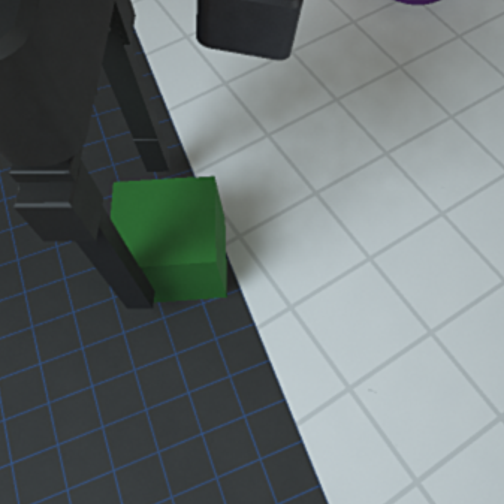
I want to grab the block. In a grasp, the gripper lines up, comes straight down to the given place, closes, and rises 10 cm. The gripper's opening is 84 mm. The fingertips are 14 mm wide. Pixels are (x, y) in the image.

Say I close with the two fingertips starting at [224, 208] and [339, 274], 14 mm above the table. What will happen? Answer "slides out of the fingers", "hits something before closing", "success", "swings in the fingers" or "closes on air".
hits something before closing
